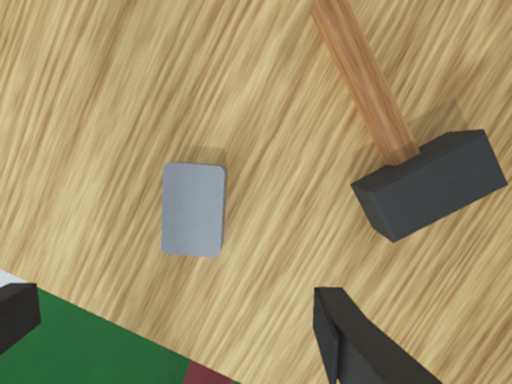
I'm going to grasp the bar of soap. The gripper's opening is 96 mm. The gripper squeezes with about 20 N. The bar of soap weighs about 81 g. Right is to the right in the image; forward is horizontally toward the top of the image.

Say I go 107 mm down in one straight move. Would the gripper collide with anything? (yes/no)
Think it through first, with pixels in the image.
Path of the gripper's tip: [175, 304] to [219, 224]
Height above the table: 172 mm to 65 mm
Nothing is in the way.
Answer: no
